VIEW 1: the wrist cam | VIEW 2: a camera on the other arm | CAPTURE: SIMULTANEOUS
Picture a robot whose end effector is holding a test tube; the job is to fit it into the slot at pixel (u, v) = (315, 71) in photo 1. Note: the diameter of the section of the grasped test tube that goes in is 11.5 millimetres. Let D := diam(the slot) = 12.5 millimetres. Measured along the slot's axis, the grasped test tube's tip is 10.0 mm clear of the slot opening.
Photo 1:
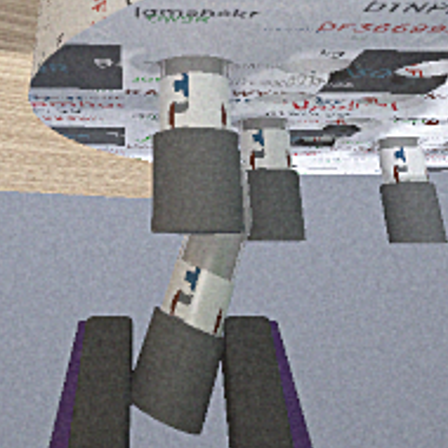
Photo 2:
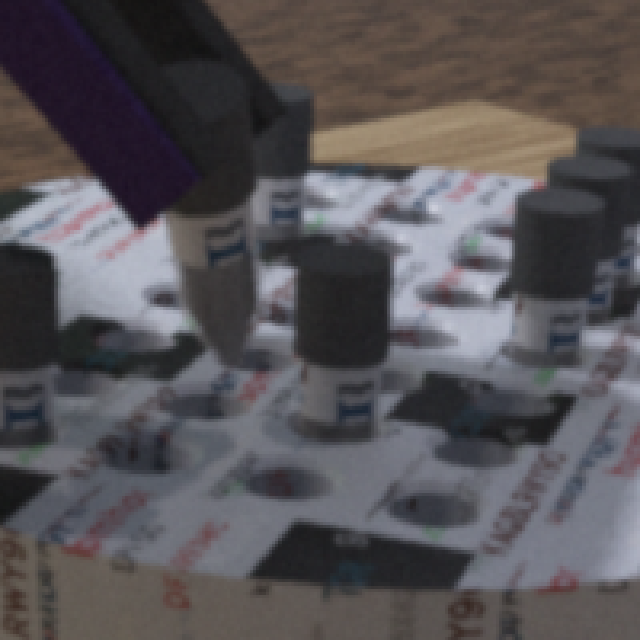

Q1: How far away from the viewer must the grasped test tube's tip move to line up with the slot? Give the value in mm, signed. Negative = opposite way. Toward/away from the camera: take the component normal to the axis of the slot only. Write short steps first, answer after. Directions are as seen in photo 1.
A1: Photo 1: leading end at (239, 159), slot at (315, 71)
Photo 2: leading end at (231, 363), slot at (78, 378)
Let g be the gap along the axis, d the offset away from photo 1's camera, and s the offset to the right in photo 1
s ≈ -15.4 mm
In photo 1 it looks 16.3 mm out along the axis: 0.96 g + 0.28 d + 0.02 s = 16.3
In photo 2 it looks 21.4 mm across the axis (right is positive): 0.98 d + 0.21 s = 21.4
Solving: g = 10.0 mm, d = 25.1 mm
Answer: -25.1
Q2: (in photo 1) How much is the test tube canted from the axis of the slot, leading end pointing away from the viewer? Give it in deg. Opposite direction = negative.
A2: 5
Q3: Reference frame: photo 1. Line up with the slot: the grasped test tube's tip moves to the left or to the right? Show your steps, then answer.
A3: Leading end at (239, 159), slot at (315, 71)
Gap along the axis ≈ 10.0 mm
Pushed straight in, it lands at (236, 110)
Its miss has a component of 81.3 px to the left
Scale that way ≈ 5.27 px/mm
Offset = 81.3 / 5.27 = 15.4 mm
Answer: right
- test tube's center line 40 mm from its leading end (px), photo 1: (170, 388)
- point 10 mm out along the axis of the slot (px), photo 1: (323, 132)
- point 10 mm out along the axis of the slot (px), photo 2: (75, 314)
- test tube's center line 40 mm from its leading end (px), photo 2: (194, 117)
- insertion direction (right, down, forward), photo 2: [-0.05, 0.85, 0.53]
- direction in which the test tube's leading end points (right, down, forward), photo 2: [0.05, 0.61, 0.79]
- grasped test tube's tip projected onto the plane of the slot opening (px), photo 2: (230, 429)
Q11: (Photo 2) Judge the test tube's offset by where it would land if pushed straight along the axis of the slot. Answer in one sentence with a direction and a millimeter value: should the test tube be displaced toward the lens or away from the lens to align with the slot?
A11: It should be displaced 19.5 mm away from the lens.
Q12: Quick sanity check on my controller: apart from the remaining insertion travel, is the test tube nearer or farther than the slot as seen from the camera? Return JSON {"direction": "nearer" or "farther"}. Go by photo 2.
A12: {"direction": "nearer"}
